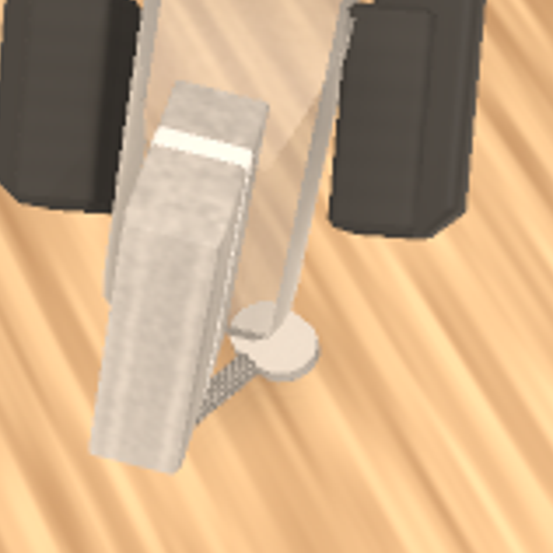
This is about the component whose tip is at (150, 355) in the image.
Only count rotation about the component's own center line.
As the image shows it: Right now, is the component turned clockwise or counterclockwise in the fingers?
clockwise
